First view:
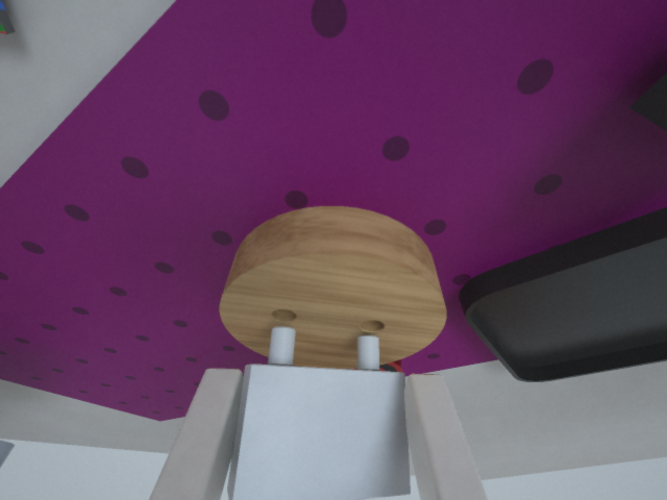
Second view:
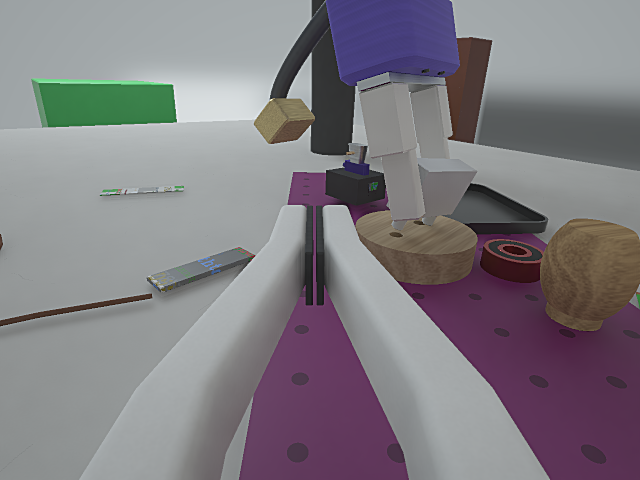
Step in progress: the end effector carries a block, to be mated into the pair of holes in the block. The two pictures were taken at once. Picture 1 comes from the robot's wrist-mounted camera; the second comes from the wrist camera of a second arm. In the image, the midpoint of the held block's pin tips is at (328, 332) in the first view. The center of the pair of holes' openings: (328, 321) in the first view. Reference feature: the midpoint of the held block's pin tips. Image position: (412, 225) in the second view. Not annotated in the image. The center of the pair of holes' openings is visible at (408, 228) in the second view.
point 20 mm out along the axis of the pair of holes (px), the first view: (326, 372)
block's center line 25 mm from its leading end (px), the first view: (324, 403)
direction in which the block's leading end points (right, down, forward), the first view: [0.04, -0.92, 0.39]
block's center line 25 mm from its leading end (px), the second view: (427, 197)
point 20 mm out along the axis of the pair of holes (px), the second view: (411, 203)
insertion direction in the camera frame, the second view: [-0.03, 0.93, 0.38]
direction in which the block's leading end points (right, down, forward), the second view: [-0.31, 0.79, 0.53]
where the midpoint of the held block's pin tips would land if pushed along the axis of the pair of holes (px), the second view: (411, 229)
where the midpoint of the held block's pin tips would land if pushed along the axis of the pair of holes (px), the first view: (328, 324)
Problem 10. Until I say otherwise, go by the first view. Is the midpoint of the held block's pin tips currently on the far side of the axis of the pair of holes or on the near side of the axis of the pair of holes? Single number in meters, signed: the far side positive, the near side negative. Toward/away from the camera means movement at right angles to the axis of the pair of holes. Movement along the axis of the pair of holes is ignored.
0.0026
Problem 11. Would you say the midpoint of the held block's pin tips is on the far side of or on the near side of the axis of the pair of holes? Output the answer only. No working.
far side
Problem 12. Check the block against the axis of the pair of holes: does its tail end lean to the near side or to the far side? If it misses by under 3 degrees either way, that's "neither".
far side
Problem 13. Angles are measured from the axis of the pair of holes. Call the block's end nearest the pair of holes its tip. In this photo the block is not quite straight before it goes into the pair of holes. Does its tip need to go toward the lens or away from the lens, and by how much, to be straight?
Away from the lens, 20°
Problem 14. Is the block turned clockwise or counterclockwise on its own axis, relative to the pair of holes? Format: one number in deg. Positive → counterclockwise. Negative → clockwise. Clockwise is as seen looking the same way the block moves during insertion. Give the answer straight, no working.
-12
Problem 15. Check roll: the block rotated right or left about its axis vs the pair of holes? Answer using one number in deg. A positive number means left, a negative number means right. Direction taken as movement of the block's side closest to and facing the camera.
-12
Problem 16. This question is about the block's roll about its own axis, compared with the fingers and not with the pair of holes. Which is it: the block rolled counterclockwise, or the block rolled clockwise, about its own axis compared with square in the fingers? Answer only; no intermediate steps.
clockwise
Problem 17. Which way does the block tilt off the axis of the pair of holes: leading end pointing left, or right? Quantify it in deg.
0 degrees
